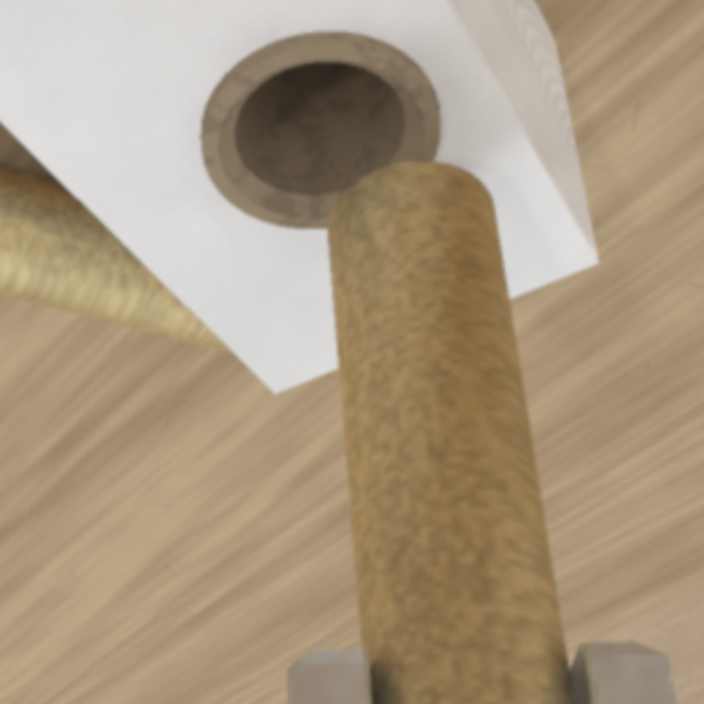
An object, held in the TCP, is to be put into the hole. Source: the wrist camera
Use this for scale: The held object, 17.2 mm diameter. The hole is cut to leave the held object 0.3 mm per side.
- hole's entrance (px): [320, 144]
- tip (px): [410, 225]
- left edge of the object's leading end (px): [327, 237]
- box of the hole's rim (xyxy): [235, 74, 407, 206]
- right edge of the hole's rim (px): [407, 131]
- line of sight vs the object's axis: 46 deg
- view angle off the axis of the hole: 44 deg
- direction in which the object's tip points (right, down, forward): [-0.03, -0.88, 0.47]
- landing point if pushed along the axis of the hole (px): [403, 162]
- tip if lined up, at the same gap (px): [326, 208]

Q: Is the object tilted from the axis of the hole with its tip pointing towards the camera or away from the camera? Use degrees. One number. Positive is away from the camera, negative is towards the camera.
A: +1

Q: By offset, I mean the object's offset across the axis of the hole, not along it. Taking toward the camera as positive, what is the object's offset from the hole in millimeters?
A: -4.1 mm

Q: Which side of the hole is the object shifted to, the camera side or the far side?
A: The far side, 4.1 mm.
